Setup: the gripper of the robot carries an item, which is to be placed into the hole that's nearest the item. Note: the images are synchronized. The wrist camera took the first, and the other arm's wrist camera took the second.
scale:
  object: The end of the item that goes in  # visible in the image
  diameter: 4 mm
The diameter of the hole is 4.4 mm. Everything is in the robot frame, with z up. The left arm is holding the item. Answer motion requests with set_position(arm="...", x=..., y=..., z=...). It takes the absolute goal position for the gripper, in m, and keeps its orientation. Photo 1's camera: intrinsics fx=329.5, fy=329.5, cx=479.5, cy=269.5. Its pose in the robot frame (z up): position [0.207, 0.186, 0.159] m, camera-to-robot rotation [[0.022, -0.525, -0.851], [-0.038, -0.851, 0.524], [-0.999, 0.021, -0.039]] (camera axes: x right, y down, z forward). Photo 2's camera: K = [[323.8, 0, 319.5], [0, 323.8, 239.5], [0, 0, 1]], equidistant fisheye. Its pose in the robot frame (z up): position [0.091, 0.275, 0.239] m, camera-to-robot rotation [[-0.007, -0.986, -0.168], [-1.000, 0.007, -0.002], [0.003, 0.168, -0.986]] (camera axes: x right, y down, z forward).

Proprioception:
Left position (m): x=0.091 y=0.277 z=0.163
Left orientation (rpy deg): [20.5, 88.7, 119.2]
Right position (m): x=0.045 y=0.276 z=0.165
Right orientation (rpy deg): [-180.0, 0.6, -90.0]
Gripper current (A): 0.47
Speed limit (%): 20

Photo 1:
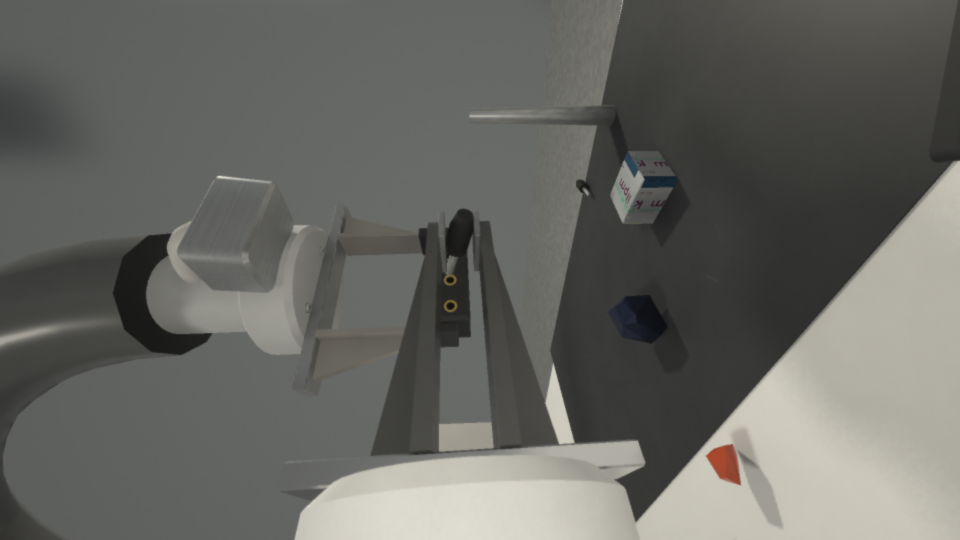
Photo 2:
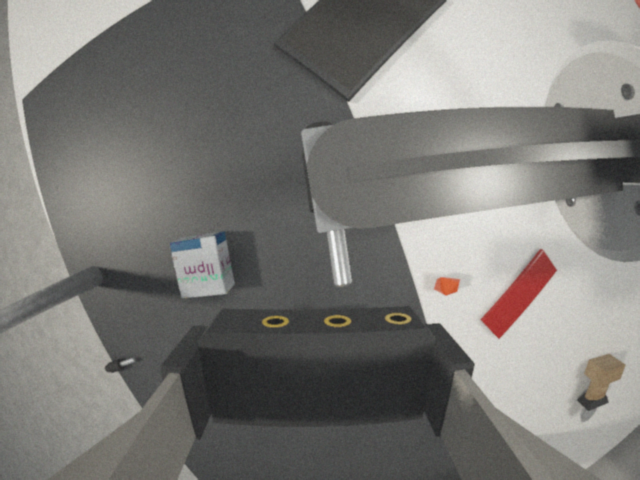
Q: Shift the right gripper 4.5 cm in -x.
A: set_position(arm="right", x=0.000, y=0.276, z=0.165)

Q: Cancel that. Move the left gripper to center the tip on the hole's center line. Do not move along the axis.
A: set_position(arm="left", x=0.091, y=0.278, z=0.163)
